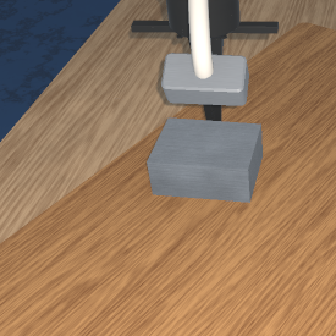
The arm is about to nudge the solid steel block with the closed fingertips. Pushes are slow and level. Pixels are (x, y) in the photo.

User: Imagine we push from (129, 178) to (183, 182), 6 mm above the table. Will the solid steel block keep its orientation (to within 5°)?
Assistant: No
